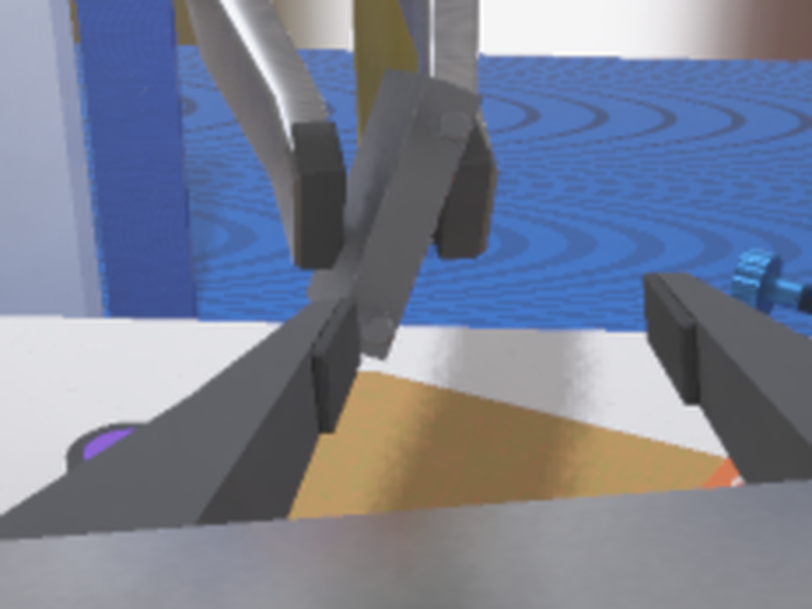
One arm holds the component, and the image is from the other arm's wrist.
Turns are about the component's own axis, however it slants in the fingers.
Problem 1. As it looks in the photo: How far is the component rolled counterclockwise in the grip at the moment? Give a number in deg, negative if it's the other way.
-22
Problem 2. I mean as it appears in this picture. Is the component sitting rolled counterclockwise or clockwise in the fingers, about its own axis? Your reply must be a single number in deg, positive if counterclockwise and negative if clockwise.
-22
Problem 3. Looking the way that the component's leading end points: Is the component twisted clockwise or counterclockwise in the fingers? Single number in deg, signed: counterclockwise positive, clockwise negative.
+22
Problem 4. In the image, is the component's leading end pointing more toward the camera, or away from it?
Toward
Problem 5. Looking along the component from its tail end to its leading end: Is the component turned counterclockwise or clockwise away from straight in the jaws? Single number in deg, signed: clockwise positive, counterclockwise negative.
-22
